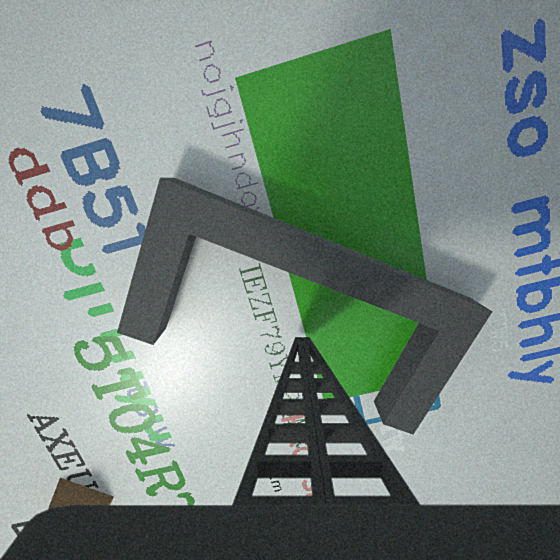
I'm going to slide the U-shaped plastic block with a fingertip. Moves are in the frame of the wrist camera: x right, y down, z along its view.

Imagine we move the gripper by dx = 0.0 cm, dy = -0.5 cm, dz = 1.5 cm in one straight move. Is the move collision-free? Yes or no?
No

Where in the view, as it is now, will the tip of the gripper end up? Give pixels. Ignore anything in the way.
(300, 326)

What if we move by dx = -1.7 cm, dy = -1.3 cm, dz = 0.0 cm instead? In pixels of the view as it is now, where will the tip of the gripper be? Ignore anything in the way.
(266, 312)

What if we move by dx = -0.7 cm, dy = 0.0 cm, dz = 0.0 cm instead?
(288, 341)

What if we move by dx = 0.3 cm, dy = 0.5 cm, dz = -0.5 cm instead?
(308, 354)
